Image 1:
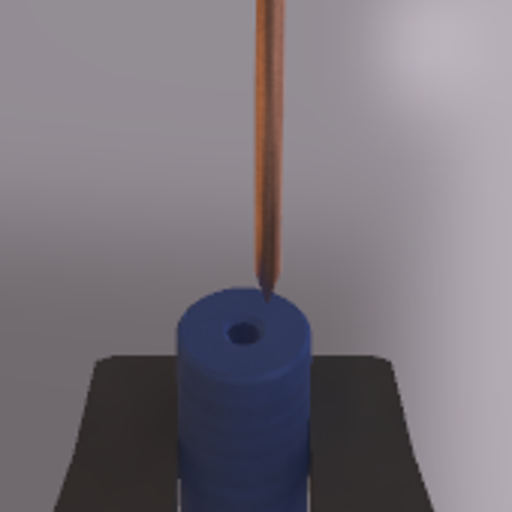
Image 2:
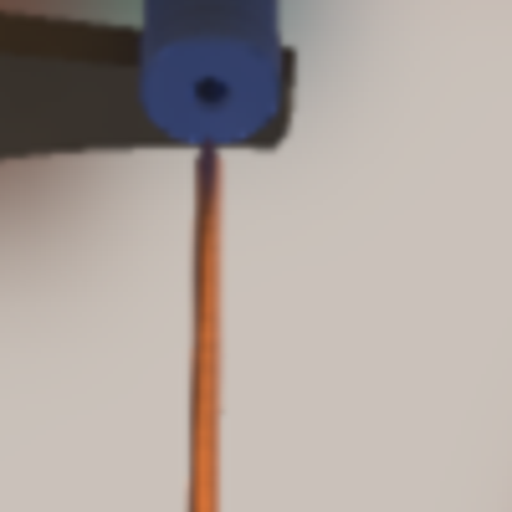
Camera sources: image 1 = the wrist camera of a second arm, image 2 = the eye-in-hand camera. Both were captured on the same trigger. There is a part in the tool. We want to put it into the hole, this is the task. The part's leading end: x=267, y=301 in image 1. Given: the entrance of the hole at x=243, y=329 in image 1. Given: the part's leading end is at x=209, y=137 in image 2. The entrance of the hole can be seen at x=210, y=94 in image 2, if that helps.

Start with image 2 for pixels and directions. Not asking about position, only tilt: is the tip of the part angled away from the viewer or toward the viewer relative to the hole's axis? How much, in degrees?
0°
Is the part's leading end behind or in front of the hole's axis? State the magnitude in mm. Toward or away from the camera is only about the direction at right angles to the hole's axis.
Behind, 1.7 mm
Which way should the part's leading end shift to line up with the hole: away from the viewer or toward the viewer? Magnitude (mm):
Toward, 1.7 mm
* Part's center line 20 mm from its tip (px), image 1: x=269, y=63
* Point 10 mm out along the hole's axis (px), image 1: x=243, y=218
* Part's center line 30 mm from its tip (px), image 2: x=204, y=458
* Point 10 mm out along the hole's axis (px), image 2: x=209, y=188
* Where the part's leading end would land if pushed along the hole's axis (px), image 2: x=209, y=112
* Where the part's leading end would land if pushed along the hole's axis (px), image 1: x=267, y=330
